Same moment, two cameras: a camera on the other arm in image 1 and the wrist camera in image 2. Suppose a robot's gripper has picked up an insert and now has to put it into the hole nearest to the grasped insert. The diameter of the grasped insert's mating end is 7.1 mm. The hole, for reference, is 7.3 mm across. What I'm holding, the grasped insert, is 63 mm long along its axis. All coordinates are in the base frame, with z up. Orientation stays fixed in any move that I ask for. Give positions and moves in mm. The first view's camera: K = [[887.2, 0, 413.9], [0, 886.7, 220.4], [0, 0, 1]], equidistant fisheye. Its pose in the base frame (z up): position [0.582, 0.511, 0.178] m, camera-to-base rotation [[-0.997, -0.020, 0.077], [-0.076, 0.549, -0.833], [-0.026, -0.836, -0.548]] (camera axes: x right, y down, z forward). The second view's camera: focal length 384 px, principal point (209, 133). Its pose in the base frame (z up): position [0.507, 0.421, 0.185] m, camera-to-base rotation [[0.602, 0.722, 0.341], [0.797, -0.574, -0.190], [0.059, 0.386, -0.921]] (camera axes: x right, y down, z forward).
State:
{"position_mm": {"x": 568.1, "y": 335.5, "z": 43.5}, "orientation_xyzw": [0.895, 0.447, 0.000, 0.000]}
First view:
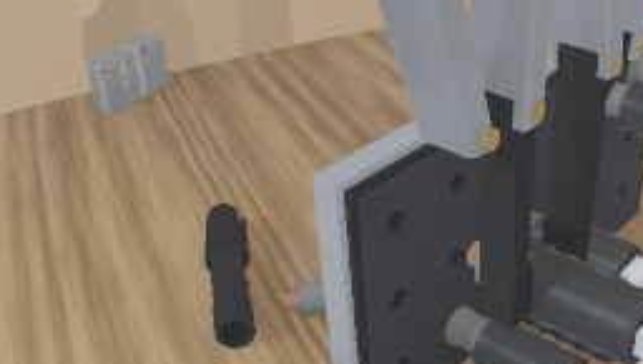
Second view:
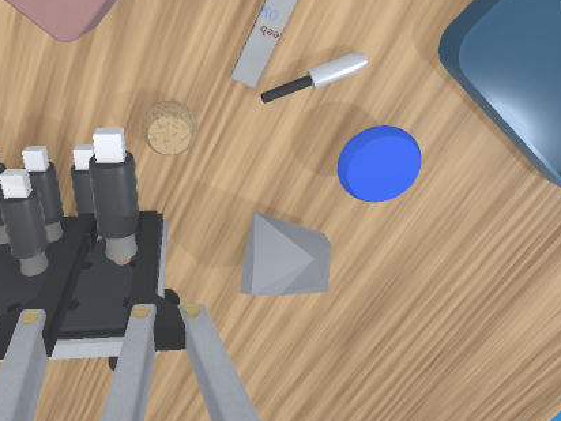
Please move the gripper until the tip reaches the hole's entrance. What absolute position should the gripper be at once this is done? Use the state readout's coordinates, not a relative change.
{"x": 589.7, "y": 319.9, "z": 41.8}
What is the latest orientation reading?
[0.895, 0.447, 0.000, 0.000]
